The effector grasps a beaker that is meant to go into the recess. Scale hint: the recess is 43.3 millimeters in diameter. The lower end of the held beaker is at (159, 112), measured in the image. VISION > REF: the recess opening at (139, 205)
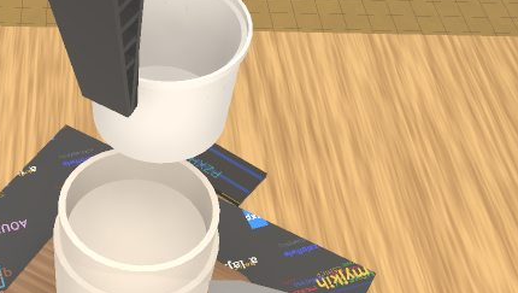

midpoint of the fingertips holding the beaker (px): (160, 46)
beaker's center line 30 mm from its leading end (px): (165, 29)
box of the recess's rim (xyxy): [65, 151, 212, 265]
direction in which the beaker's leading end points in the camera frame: [0.00, 0.53, 0.85]
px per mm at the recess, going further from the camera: 2.6
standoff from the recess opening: 15.1 mm
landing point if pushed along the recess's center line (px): (155, 148)
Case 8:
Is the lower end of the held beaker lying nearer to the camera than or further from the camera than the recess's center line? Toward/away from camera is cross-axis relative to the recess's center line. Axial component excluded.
further
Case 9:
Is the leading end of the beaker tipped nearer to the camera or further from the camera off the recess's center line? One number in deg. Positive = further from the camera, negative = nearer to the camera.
3
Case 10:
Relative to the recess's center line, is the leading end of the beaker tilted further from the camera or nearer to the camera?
further
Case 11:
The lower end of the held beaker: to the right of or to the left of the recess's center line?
right
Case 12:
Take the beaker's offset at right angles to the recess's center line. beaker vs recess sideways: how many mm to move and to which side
3.0 mm, left
